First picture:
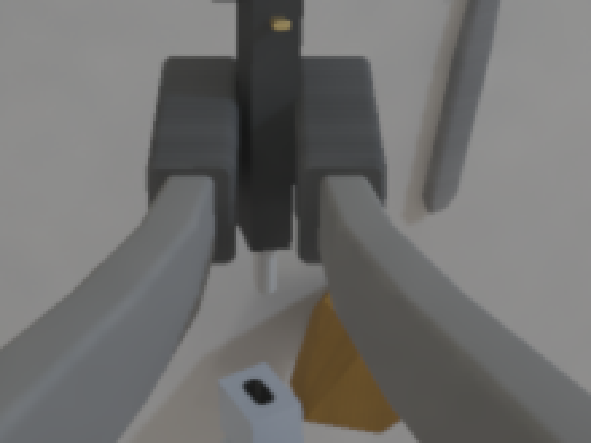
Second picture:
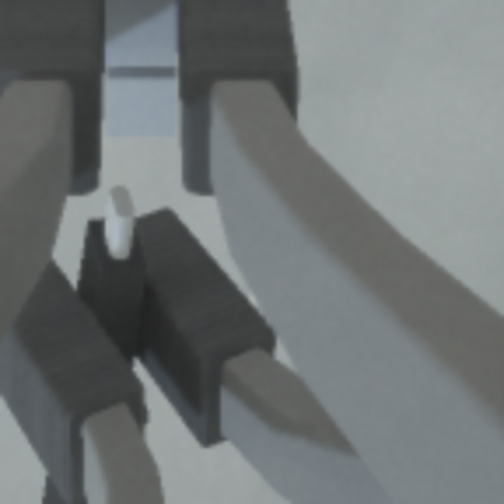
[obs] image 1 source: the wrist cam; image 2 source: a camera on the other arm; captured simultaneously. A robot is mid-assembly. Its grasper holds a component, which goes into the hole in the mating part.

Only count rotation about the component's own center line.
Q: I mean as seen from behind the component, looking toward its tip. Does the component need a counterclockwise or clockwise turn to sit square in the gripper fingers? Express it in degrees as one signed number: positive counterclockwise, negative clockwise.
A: -13.7
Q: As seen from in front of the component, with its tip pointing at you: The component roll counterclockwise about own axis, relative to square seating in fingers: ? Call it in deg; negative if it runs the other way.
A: -13.7
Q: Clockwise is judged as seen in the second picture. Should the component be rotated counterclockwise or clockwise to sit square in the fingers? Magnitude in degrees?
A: Counterclockwise, 13.7°
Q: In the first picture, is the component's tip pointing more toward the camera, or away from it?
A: Away
